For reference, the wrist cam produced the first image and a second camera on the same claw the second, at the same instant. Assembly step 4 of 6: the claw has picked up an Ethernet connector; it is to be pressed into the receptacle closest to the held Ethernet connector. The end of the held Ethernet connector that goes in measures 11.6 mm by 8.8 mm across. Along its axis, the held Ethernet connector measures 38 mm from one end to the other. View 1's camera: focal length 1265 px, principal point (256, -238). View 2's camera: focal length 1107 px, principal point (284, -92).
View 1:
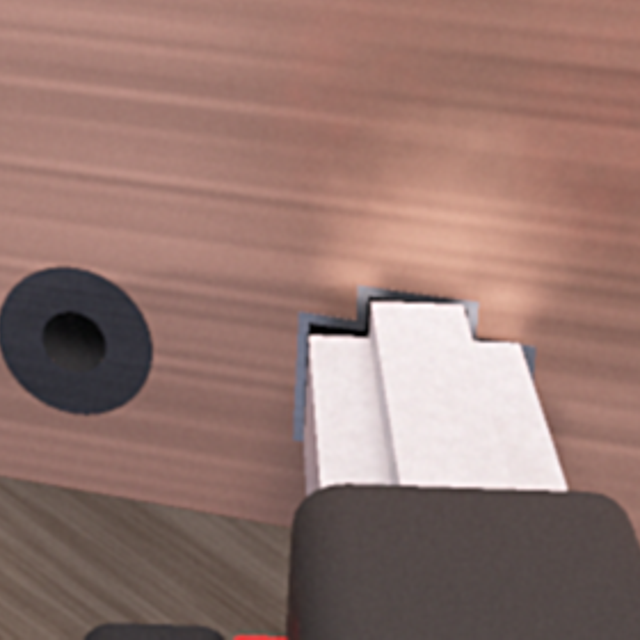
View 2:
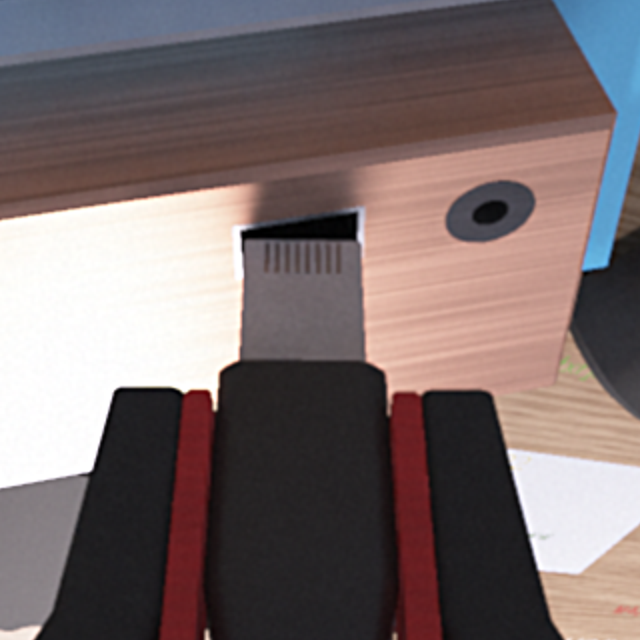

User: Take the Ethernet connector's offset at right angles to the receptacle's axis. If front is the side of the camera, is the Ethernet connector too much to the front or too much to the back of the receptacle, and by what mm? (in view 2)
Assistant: Too much to the back, 1.1 mm.
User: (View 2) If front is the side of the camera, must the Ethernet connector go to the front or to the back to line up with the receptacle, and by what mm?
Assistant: To the front, 1.1 mm.
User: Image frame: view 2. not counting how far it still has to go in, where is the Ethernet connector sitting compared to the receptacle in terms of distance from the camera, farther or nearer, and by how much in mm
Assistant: farther, 1.1 mm
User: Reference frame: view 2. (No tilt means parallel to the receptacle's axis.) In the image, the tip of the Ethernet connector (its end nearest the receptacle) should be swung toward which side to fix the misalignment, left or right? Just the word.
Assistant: left
